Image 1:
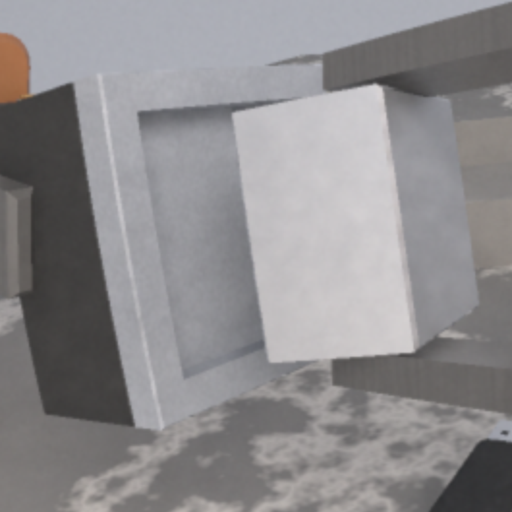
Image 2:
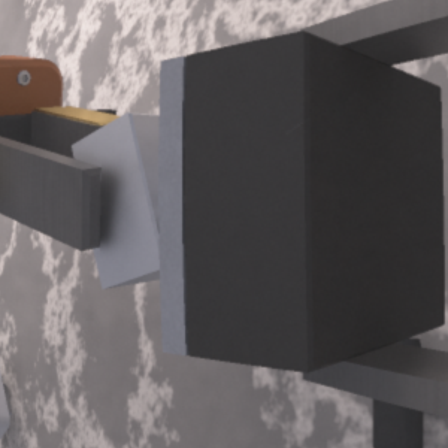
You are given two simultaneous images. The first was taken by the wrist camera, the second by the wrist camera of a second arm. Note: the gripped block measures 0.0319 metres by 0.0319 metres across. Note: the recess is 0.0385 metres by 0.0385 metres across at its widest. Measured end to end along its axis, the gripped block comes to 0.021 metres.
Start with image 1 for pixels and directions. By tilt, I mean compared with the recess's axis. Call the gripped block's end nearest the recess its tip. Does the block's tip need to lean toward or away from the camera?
It needs to lean away from the camera.

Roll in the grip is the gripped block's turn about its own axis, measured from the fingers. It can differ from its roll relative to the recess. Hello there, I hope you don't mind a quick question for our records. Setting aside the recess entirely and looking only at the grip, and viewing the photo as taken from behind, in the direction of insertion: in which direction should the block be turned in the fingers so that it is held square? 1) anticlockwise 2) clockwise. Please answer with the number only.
2

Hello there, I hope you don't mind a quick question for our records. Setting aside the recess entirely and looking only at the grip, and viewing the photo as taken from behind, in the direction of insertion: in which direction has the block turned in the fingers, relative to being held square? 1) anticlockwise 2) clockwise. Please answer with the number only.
1

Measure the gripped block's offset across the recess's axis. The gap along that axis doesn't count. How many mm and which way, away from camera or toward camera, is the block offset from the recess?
5 mm toward the camera.

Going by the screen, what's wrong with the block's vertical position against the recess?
It's low

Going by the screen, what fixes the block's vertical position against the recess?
Bring it higher

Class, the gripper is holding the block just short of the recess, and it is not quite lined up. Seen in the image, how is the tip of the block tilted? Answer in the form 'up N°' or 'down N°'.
down 2°

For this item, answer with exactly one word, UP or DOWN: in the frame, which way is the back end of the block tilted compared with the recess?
UP

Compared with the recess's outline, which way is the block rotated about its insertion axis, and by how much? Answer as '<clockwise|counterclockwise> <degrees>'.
clockwise 3

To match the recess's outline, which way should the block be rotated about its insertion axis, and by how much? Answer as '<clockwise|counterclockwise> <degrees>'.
counterclockwise 3

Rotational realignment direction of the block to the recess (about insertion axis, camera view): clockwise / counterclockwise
counterclockwise
